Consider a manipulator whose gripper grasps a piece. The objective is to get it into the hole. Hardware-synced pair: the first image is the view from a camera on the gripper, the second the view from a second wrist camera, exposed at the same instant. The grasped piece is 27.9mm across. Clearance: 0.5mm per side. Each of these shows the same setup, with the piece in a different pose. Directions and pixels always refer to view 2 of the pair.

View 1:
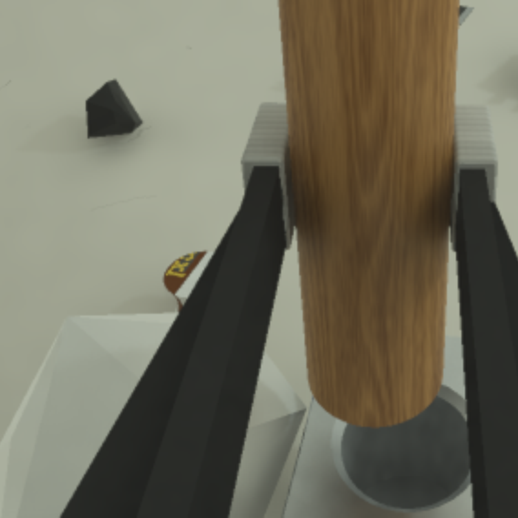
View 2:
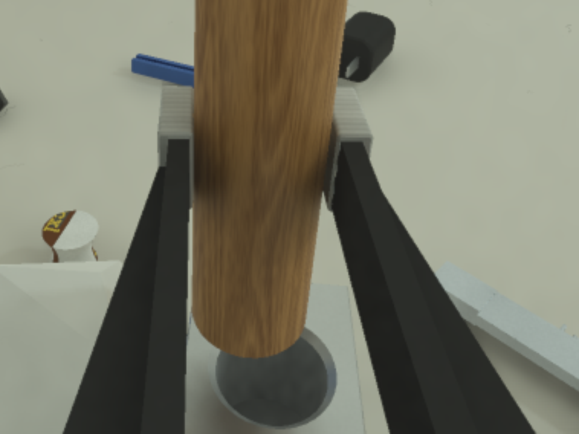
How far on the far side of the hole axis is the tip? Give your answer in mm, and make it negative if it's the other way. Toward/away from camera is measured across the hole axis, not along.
0.9
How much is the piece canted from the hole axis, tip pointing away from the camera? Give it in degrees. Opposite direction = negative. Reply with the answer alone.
0

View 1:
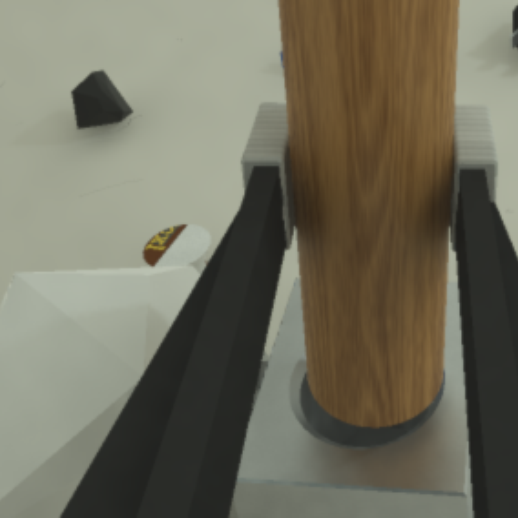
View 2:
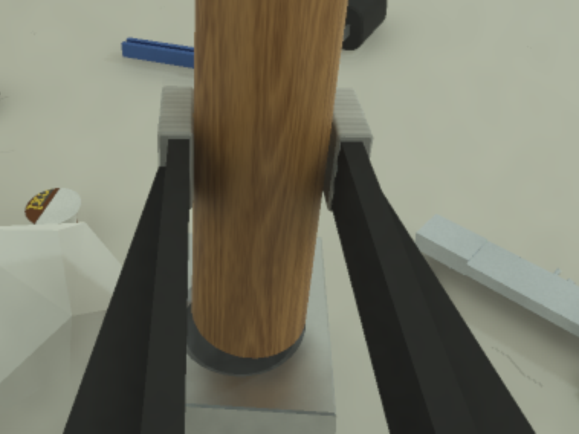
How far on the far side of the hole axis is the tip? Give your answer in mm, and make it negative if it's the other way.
-1.6
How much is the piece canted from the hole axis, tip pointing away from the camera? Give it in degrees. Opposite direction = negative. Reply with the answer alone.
0

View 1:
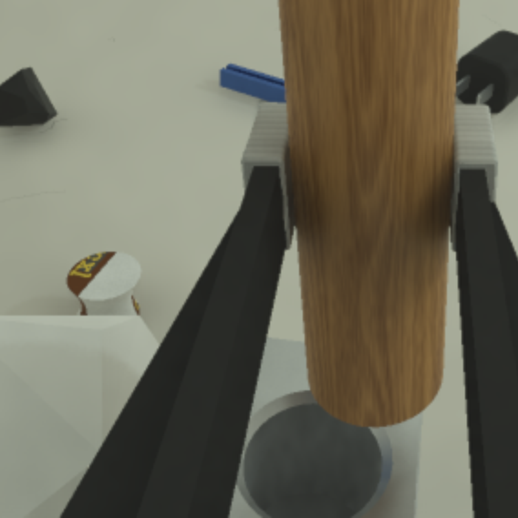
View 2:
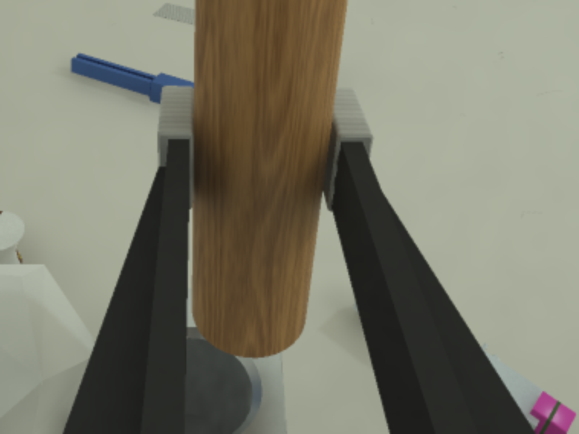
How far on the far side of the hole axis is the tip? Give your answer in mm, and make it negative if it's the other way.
9.4
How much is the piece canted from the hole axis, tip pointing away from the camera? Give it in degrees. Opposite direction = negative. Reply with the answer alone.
2

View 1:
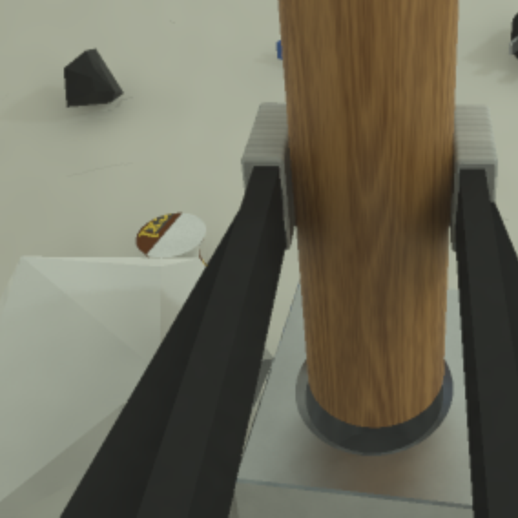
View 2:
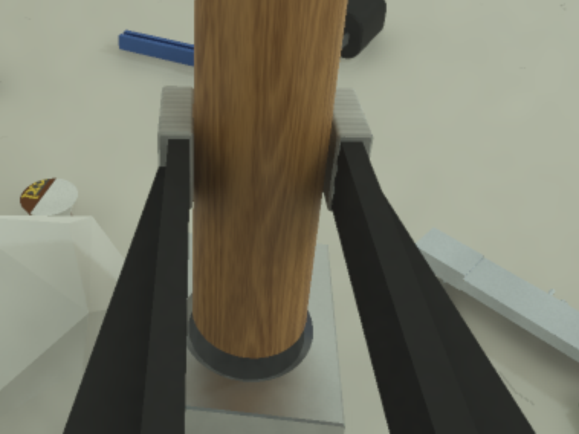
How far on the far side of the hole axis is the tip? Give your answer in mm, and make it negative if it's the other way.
0.1
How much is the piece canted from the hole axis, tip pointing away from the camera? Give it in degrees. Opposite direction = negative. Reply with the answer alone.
0

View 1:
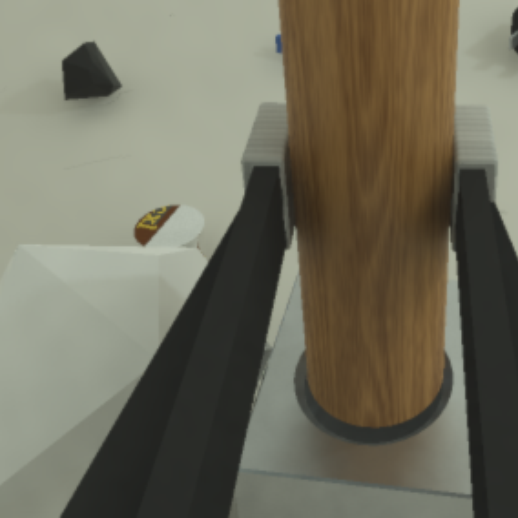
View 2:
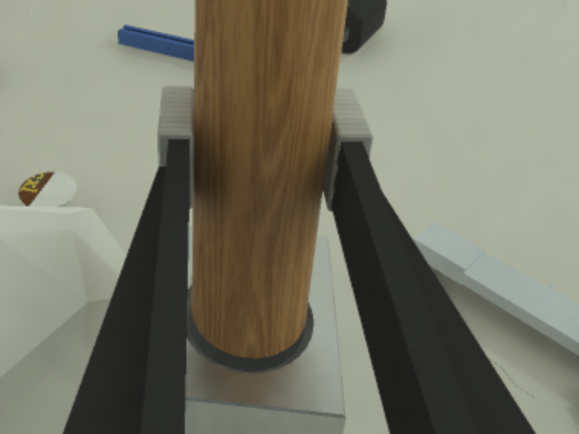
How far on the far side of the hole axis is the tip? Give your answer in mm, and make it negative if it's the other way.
-0.2
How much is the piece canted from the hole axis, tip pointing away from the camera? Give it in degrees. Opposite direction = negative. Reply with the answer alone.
0
